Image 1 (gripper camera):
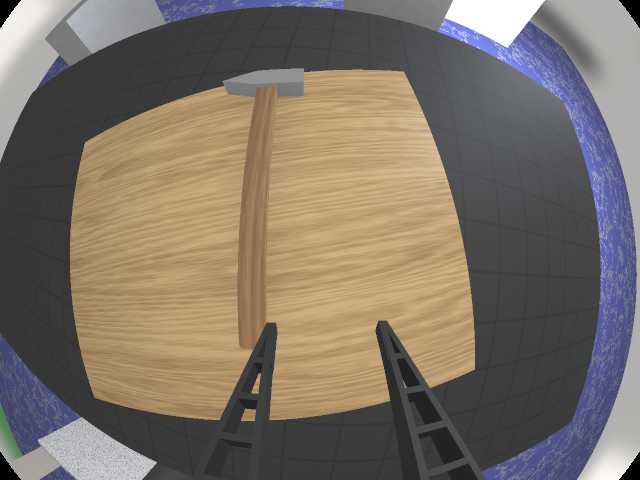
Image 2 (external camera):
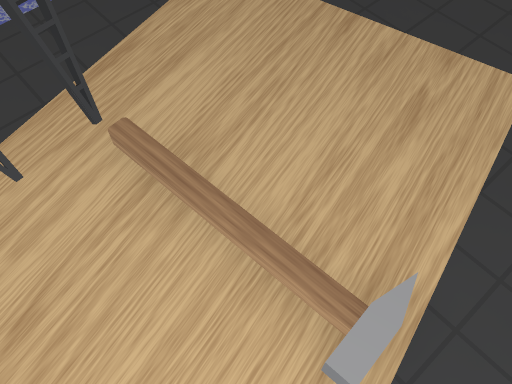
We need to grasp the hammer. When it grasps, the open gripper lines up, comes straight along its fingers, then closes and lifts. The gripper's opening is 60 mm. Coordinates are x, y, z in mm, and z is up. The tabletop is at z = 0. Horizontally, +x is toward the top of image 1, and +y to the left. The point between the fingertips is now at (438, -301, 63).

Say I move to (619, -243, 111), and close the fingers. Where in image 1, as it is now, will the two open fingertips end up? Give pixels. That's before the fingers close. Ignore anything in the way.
(200, 43) and (286, 32)

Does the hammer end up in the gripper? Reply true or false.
false

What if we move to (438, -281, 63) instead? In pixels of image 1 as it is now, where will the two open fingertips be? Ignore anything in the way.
(243, 325) and (343, 327)

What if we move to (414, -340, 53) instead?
(339, 359) and (424, 350)
